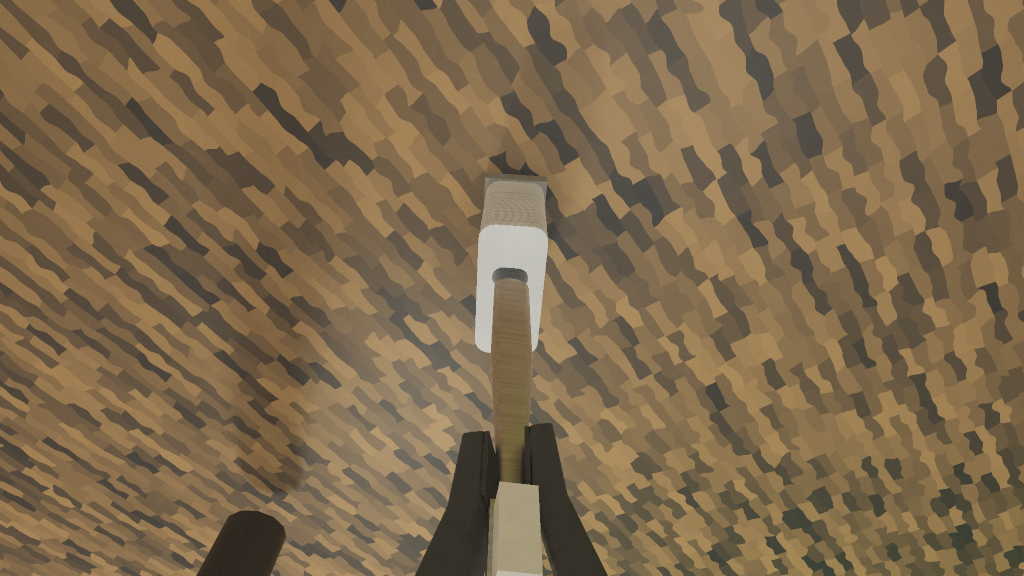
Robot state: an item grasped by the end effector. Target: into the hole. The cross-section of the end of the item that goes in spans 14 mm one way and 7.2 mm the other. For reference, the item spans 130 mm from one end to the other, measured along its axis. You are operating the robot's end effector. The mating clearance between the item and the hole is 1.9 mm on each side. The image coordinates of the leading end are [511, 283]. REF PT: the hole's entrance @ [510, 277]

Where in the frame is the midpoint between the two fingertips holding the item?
[511, 450]
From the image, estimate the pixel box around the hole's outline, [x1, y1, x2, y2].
[492, 267, 528, 288]
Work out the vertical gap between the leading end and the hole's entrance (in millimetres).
40.2 mm
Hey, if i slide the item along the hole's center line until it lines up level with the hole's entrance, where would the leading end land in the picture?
[513, 241]
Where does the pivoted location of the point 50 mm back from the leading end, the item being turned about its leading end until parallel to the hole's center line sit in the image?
[508, 357]
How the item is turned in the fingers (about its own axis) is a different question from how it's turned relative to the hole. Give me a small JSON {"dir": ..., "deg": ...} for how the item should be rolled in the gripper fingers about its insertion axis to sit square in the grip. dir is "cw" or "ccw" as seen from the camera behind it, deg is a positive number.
{"dir": "ccw", "deg": 18.8}
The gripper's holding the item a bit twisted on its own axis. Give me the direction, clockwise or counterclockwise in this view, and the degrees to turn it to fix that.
Counterclockwise, 18.8°
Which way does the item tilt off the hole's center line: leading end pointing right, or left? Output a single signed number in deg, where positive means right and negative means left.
-1.2
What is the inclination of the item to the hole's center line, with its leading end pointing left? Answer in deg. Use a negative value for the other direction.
+1.2
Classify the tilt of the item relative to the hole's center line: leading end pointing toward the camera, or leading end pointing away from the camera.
Toward
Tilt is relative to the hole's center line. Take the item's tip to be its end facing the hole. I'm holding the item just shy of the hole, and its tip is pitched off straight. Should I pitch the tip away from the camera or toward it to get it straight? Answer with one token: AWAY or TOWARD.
AWAY
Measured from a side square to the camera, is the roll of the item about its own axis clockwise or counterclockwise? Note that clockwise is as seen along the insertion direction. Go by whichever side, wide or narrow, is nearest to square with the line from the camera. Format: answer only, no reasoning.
Clockwise
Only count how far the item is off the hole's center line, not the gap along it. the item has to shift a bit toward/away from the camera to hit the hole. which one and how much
away, 19.6 mm
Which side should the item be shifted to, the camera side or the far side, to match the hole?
The far side, 19.6 mm.
